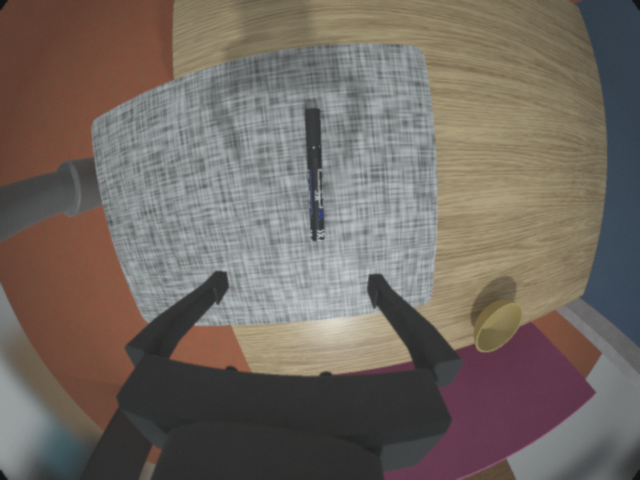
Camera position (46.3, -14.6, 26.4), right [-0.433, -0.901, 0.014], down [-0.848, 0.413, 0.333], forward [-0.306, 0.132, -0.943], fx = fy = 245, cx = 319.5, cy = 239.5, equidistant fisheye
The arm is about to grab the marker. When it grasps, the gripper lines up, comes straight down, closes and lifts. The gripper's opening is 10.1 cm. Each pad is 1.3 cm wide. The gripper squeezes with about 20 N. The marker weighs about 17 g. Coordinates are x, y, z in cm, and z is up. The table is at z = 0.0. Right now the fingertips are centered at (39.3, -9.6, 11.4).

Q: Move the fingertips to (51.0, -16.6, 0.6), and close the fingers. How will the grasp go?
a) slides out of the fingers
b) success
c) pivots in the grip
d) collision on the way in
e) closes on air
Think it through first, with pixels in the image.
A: Open fingertips: (266, 109) and (363, 111)
Their height above the table: 0.6 cm
Way in: clear.
The fingers overlap it by 1.1 cm from their tips.
Width at the pads: 1.5 cm
Once gripped, the pads press on it head-on.
Weight: about 17 g
Center of mass: (315, 175), 6.8 cm horizontally from the middle of where it's gripped
The pads can hold that.
Answer: b
